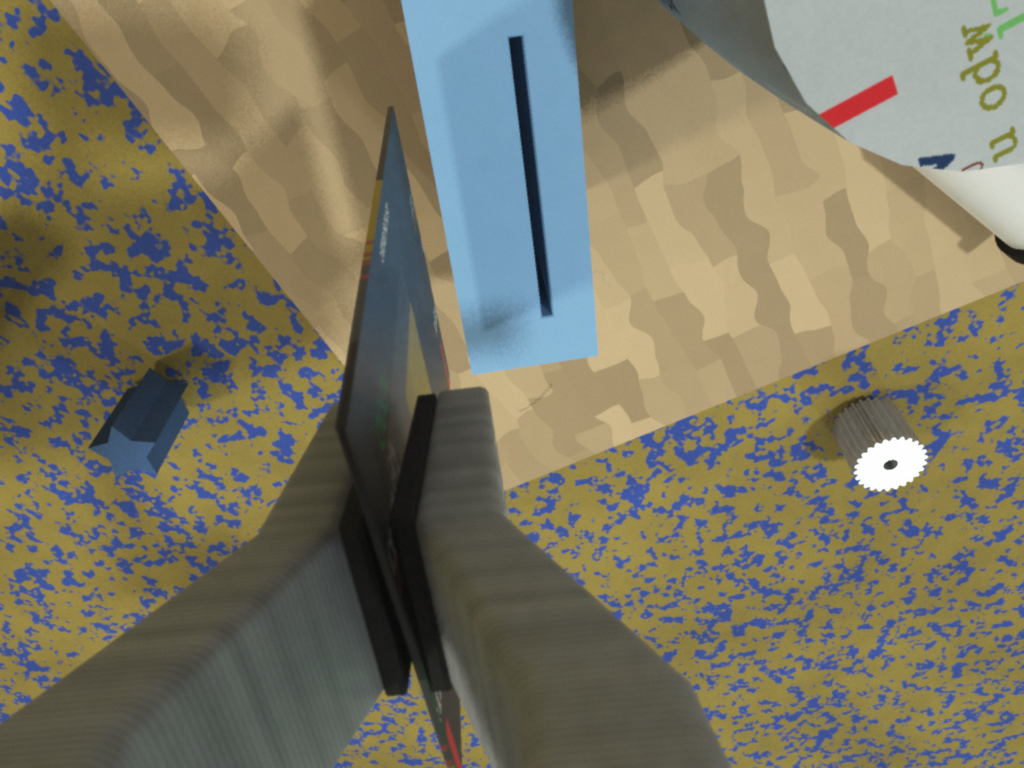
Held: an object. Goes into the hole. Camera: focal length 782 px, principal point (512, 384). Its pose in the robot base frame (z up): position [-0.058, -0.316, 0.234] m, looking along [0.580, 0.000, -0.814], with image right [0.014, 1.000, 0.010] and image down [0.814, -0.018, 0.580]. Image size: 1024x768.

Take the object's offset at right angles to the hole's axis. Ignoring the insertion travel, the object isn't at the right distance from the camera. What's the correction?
Bring it closer to the camera.
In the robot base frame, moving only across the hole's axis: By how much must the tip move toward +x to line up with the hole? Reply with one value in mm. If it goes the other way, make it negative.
-7.3
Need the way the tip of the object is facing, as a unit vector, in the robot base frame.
[0.01, -0.07, -1.00]
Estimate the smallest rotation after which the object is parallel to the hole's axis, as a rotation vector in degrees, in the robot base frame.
[0, 0, 0]
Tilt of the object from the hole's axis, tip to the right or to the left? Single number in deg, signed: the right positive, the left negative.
0
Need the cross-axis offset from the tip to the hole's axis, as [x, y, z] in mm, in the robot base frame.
[-7.3, 21.5, -1.7]
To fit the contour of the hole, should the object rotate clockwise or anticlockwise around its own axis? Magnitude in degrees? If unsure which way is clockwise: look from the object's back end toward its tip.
0°
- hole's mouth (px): (532, 191)
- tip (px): (422, 254)
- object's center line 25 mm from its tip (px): (420, 322)
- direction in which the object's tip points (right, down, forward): [-0.08, -0.57, 0.82]
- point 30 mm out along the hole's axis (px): (553, 261)
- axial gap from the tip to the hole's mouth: 9.3 mm
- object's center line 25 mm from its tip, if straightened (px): (420, 323)
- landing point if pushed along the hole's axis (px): (422, 233)
